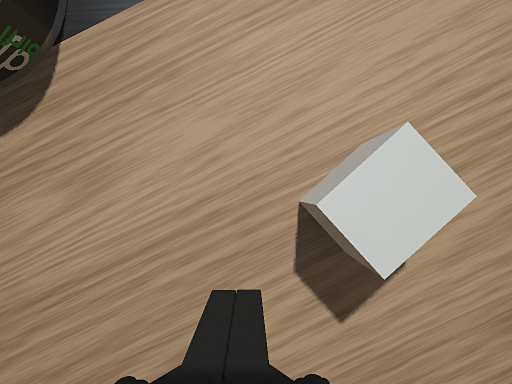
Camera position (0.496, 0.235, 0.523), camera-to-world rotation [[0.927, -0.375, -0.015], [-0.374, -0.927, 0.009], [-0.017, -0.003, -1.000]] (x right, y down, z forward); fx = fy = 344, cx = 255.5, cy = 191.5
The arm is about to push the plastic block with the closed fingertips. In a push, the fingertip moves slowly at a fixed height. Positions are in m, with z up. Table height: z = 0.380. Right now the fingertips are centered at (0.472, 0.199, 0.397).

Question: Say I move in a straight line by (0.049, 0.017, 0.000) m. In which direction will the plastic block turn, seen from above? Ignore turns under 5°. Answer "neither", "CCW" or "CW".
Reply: neither

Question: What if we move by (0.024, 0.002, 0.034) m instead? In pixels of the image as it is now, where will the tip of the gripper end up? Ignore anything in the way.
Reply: (308, 315)

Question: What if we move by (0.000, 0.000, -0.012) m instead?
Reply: (239, 299)
